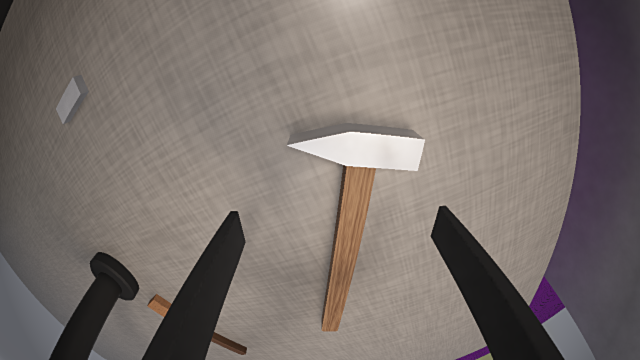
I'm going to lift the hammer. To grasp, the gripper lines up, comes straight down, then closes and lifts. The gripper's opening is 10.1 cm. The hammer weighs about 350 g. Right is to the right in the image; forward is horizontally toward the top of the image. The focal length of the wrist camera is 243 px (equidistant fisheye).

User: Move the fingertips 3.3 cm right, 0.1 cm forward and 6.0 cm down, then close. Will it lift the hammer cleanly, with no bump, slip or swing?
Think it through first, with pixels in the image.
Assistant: Open fingertips: (309, 173) and (441, 171)
Their height above the table: 1.4 cm
Way in: clear.
The fingers overlap it by 0.9 cm from their tips.
Width at the pads: 5.1 cm
Once gripped, the pads press on it about 5° from head-on.
Weight: about 350 g
Center of mass: (362, 169), 0.8 cm horizontally from the middle of where it's gripped
The pads can hold that.
Answer: Yes.

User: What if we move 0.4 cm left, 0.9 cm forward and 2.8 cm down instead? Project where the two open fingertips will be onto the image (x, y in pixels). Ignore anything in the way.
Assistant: (244, 186) and (413, 182)

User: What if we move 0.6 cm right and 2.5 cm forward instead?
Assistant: (245, 185) and (455, 181)

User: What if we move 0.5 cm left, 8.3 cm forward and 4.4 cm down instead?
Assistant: (239, 55) and (417, 55)

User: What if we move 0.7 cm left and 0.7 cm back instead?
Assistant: (231, 237) and (419, 232)

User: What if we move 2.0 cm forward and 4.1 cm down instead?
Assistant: (254, 160) and (416, 157)

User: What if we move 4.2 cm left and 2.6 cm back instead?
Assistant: (187, 256) and (353, 261)

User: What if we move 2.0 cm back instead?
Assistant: (248, 255) and (425, 250)

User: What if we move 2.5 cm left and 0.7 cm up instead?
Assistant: (194, 234) and (395, 233)
